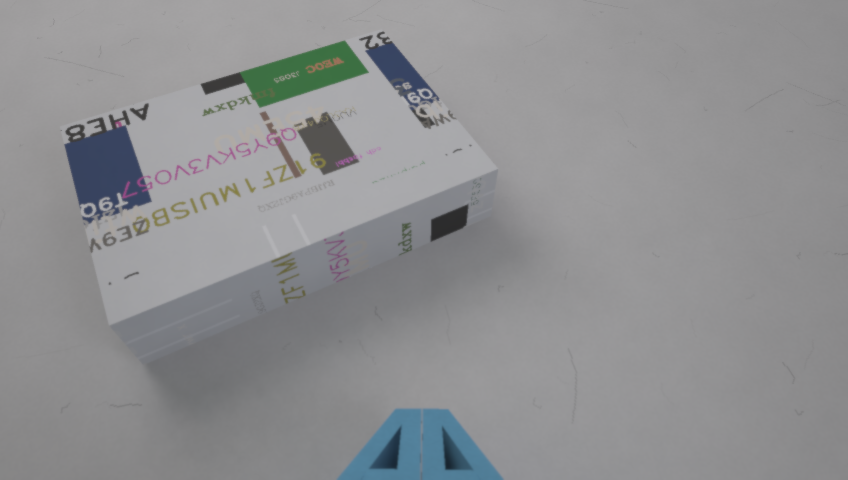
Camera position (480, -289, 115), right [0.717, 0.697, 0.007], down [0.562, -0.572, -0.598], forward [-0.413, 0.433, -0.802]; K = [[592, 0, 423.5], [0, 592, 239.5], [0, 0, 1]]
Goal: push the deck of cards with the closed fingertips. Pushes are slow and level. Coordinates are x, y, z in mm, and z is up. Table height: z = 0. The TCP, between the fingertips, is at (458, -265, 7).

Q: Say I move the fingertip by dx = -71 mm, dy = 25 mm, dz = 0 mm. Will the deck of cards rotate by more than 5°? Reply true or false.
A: false

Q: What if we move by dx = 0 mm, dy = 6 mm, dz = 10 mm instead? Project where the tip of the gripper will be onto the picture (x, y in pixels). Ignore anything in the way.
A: (448, 409)

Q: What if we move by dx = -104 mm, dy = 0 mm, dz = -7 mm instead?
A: (135, 178)

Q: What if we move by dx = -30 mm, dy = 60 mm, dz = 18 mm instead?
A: (516, 130)

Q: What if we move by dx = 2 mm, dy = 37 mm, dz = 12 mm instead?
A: (566, 300)

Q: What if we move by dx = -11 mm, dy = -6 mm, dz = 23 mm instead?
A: (340, 383)
